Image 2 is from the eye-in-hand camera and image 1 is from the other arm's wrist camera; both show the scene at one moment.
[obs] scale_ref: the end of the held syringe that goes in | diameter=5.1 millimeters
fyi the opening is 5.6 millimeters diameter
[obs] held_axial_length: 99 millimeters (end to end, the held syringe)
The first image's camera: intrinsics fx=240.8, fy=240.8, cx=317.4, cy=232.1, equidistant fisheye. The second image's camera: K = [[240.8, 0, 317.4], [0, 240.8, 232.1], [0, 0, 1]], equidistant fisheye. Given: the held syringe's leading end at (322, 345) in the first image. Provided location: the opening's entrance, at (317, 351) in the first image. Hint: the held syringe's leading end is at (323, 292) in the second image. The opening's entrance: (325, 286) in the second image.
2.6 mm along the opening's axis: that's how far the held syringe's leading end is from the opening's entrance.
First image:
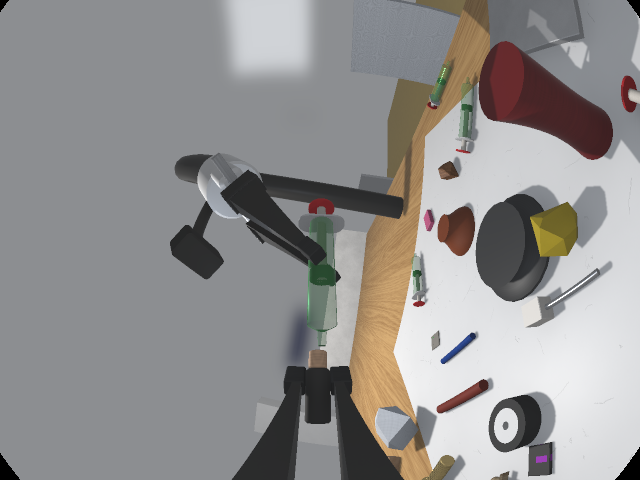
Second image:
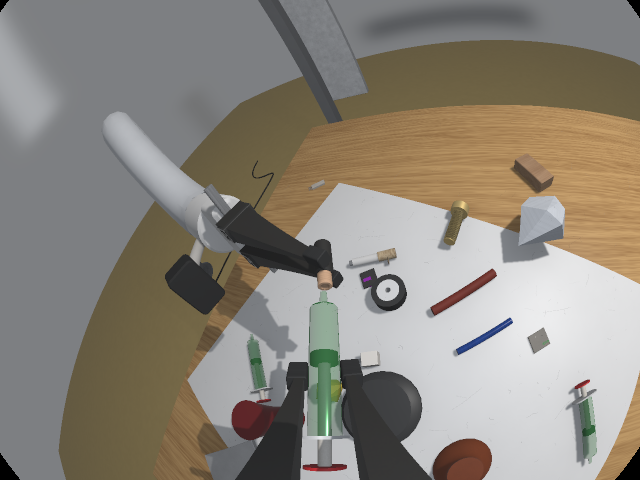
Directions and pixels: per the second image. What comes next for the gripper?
Tilt the held syringe's tail end 2.2 degrees right, pivoting on its tip. Move the held syringe 1.2 mm right and 2.8 mm toward the camera. Then guide it straight in.
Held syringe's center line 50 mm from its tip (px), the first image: (321, 264)
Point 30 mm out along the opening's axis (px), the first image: (317, 300)
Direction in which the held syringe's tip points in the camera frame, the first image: [0.00, 0.76, -0.65]
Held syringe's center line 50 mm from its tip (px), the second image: (324, 373)
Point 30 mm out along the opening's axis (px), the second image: (328, 331)
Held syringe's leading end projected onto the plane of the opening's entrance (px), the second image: (323, 289)
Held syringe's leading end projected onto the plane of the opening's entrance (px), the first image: (322, 350)

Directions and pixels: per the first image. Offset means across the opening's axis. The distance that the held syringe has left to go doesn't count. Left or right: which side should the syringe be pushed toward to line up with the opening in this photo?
left

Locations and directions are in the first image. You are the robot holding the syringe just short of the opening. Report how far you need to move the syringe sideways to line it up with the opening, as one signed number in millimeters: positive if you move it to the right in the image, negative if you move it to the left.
-2.1 mm
